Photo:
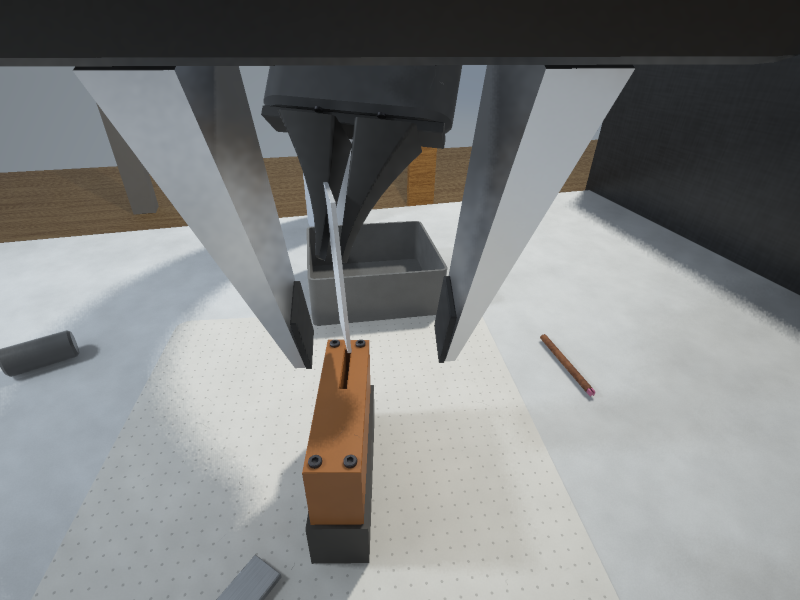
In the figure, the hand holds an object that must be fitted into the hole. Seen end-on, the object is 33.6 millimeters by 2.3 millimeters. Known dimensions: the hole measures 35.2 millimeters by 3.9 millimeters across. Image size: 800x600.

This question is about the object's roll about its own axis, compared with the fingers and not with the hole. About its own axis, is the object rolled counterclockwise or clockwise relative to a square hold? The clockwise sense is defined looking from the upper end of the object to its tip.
Counterclockwise
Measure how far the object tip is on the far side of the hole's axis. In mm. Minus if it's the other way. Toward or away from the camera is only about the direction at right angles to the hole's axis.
+8.2
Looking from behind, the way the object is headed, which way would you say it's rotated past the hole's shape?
Counterclockwise.
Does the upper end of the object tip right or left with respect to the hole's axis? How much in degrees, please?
2 degrees left
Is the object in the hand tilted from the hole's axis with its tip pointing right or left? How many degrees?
2 degrees right
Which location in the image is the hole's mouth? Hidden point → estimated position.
[345, 367]
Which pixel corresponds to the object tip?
[345, 335]
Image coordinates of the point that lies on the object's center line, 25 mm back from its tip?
[341, 301]
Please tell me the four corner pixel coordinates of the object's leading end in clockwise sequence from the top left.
[339, 320], [343, 320], [351, 352], [347, 353]
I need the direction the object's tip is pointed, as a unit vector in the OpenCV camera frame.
[0.02, 0.84, 0.55]
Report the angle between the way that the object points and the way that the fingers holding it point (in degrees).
37
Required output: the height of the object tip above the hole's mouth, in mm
18.1
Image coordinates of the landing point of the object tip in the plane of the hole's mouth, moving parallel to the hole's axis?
[346, 358]
